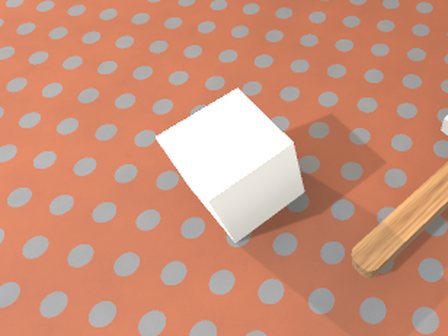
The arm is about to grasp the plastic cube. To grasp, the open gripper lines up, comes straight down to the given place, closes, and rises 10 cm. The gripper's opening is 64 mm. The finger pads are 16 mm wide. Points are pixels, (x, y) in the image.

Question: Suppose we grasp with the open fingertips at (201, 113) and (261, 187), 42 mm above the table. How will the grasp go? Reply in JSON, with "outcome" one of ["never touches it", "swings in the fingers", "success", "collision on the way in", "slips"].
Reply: {"outcome": "success"}
